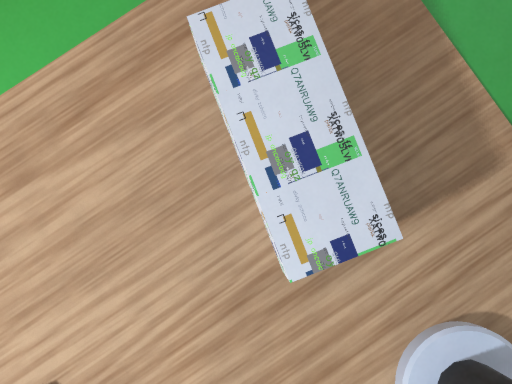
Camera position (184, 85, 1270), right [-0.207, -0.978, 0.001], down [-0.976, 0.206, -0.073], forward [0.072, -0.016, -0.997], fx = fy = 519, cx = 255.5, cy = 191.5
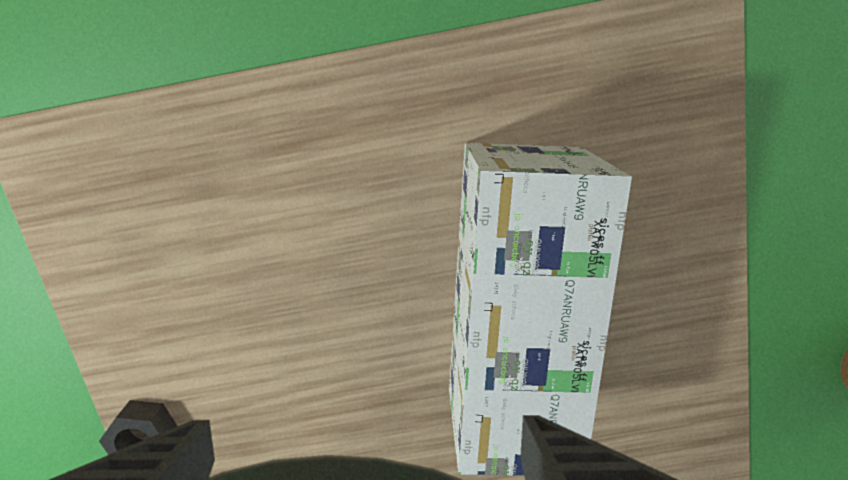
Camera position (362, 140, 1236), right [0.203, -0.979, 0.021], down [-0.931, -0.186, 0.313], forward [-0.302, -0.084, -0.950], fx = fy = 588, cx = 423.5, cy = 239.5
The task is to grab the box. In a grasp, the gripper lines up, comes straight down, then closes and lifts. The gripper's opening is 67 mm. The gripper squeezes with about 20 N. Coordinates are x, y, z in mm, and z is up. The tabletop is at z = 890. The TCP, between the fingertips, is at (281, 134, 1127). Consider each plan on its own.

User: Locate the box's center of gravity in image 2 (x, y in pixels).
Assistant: (522, 303)

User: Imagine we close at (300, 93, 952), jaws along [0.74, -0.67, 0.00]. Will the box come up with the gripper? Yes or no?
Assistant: No

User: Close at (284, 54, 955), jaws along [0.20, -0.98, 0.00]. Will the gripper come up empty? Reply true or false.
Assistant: true
